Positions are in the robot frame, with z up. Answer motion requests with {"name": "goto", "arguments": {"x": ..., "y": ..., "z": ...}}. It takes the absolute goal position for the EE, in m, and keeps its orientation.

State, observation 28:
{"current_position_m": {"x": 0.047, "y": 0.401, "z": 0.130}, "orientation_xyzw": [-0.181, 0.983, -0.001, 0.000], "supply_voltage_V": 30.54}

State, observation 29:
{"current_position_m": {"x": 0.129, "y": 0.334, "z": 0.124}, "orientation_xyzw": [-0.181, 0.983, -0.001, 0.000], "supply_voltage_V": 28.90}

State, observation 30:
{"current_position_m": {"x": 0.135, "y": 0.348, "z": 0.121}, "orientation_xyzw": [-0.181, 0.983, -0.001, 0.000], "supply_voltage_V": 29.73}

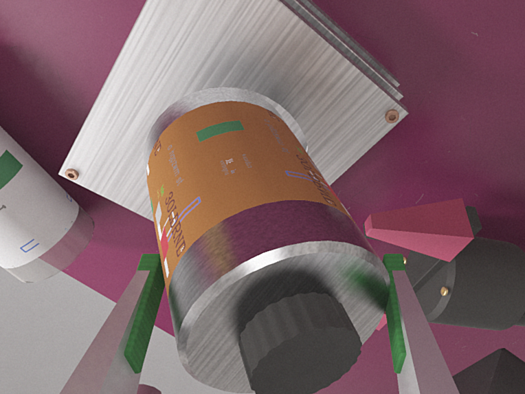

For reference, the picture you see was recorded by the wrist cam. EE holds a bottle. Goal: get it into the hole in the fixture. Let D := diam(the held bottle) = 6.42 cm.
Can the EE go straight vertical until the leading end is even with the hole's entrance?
{"name": "goto", "arguments": {"x": 0.135, "y": 0.348, "z": 0.100}}
